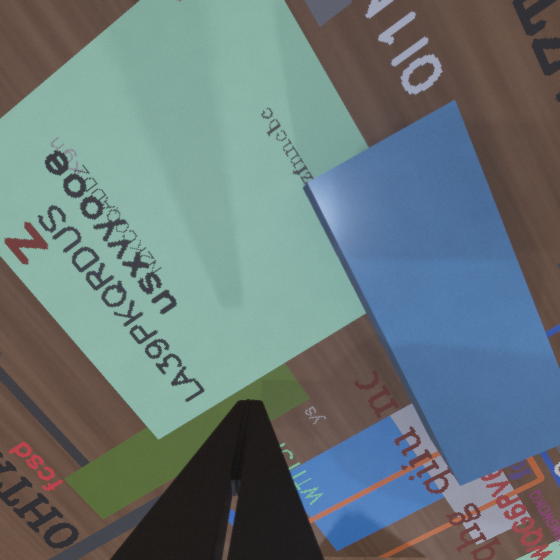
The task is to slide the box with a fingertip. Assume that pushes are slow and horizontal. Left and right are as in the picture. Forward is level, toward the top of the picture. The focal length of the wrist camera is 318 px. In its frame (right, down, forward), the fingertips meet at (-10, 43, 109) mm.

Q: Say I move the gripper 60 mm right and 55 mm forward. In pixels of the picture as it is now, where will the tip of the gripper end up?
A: (443, 244)

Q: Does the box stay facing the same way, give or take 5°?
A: No.
